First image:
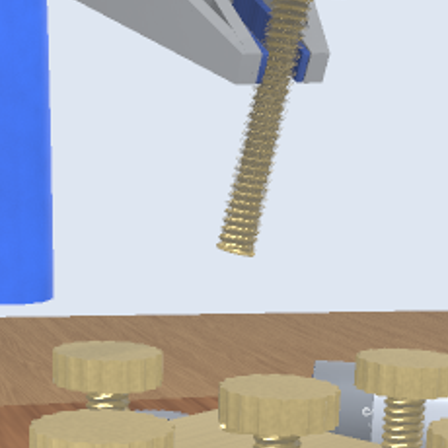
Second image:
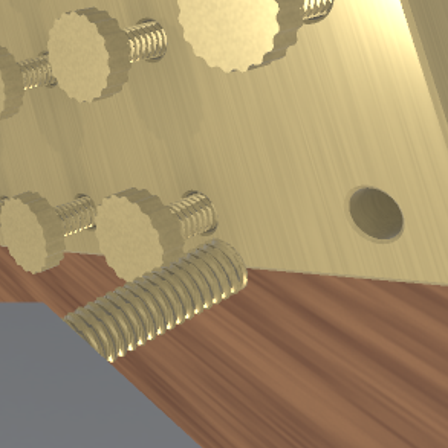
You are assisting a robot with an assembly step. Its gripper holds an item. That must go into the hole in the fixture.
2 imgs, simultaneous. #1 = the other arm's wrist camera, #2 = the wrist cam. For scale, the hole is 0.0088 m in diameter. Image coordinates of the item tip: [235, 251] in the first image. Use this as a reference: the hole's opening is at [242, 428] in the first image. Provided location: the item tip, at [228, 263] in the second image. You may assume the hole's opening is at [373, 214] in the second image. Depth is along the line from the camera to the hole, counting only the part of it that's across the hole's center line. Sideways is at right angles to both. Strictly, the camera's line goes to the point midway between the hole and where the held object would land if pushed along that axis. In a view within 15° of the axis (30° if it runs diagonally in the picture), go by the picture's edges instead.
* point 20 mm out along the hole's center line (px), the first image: [246, 331]
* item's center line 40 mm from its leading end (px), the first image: [283, 36]
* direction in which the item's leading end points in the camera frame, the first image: [-0.24, 0.92, 0.31]
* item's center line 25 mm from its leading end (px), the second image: [85, 339]
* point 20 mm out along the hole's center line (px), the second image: [297, 250]
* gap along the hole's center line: 35.6 mm
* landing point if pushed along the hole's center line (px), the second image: [373, 196]
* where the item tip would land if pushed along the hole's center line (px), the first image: [229, 429]

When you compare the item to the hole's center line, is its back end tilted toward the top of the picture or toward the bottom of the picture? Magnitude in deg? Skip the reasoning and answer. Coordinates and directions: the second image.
down, 3 degrees

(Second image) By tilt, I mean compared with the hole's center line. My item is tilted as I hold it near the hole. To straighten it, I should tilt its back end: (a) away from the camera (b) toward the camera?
b

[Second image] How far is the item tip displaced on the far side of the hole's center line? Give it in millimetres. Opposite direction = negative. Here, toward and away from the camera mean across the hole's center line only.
-2.1

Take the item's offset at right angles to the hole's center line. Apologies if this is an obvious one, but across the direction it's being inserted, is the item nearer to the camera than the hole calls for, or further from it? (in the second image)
nearer
